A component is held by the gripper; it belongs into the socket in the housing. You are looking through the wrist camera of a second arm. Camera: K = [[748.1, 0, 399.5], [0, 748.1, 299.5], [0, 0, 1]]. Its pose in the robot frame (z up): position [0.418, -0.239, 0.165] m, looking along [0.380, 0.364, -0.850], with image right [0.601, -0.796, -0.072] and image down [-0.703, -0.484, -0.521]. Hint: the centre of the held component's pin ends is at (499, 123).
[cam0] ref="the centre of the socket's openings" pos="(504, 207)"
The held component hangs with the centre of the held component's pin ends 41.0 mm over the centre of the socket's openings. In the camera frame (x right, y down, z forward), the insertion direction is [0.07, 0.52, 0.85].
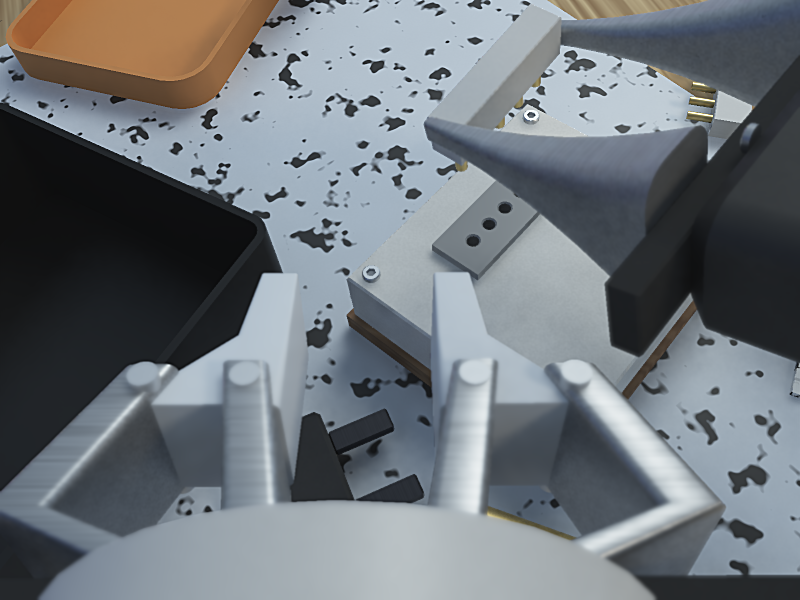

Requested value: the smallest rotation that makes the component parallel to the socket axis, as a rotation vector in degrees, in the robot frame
[0, 8, 0]
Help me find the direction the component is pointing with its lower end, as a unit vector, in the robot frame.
[0.14, -0.01, -0.99]
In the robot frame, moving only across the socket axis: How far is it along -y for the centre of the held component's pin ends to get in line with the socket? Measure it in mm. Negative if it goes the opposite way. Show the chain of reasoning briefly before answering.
Move right ≈ 3.2 mm, along [0.50, -0.87, 0.00]
Move farther from the camera ≈ 5.0 mm, along [0.87, 0.50, 0.00]
y: 3.2 × -0.87 + 5.0 × 0.5 = -0.3 mm
Answer: 0.3
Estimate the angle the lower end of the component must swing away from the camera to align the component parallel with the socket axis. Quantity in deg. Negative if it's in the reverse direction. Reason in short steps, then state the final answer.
If it were straight, the component would be seen about 45° from end-on
It's seen about 38° from end-on
Its top leans 45 - 38 = 7° closer to the camera, so its lower end points farther from the camera
Answer: -7
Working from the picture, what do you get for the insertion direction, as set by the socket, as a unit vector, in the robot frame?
[0.00, 0.00, -1.00]
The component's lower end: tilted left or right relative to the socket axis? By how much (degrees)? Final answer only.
right, 4°
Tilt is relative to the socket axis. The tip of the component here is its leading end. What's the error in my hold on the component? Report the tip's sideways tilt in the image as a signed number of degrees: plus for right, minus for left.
4°
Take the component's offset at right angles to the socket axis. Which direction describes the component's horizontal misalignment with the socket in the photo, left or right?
Left
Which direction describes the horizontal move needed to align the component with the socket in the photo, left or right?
Right
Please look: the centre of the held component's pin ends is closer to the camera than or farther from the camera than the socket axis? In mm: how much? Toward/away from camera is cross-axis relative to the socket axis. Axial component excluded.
closer, 5.0 mm
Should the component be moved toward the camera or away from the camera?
away from the camera
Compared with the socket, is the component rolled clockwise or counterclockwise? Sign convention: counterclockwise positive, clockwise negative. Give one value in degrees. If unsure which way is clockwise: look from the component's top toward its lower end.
1
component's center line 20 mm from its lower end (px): (495, 71)
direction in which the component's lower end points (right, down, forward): [0.16, 0.42, 0.89]
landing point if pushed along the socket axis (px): (493, 219)
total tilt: 8°
